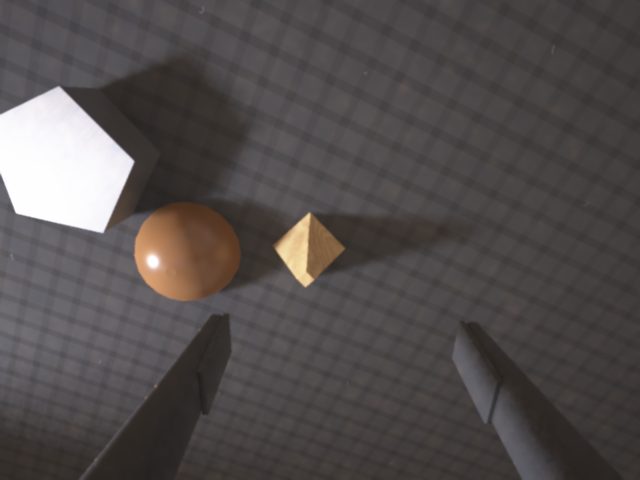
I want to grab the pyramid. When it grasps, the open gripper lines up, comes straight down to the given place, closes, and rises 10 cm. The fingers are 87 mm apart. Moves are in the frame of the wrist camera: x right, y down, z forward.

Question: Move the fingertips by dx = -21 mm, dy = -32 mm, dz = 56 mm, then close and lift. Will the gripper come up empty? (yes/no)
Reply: yes
